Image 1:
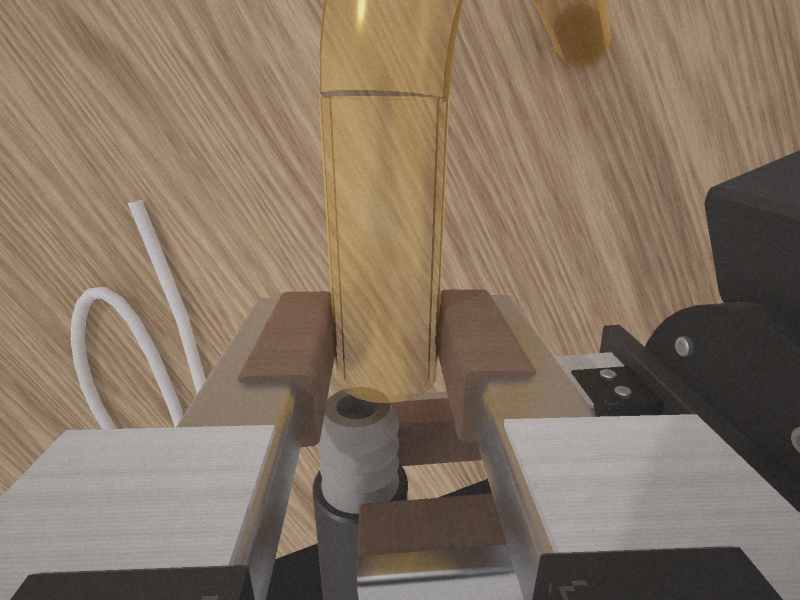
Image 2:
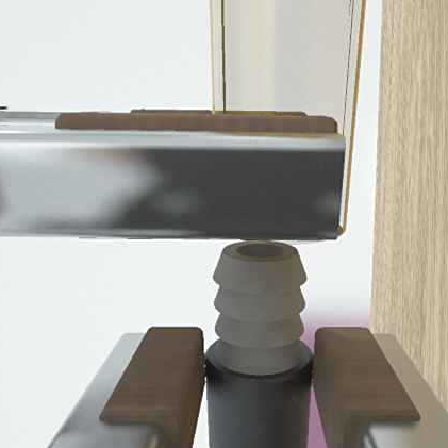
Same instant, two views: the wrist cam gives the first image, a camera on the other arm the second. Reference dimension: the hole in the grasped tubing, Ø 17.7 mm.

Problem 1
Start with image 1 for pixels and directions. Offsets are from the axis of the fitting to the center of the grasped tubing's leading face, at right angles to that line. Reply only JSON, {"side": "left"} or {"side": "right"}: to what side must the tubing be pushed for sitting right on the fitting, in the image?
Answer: {"side": "left"}

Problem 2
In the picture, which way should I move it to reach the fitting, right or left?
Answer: left
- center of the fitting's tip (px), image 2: (260, 250)
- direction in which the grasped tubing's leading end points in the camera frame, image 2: [-0.02, 0.91, 0.42]
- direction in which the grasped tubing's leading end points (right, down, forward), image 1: [0.00, 0.92, 0.40]
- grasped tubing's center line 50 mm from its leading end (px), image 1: (384, 113)
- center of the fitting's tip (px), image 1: (357, 405)
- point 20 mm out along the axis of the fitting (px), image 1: (353, 318)

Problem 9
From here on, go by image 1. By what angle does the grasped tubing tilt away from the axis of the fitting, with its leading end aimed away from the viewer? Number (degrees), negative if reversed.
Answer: 0
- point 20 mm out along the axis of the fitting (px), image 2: (261, 129)
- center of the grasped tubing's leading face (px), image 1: (386, 373)
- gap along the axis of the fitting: 5.6 mm
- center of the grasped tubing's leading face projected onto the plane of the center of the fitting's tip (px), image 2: (279, 260)
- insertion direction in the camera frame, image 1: [0.00, 0.92, 0.40]
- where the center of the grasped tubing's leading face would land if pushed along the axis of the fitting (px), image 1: (386, 395)
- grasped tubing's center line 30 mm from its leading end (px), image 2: (287, 7)

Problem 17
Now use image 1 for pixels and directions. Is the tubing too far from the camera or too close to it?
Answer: Too far from the camera, by 3.0 mm.

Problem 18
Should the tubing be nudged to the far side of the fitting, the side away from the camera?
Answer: No
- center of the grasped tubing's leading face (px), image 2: (280, 227)
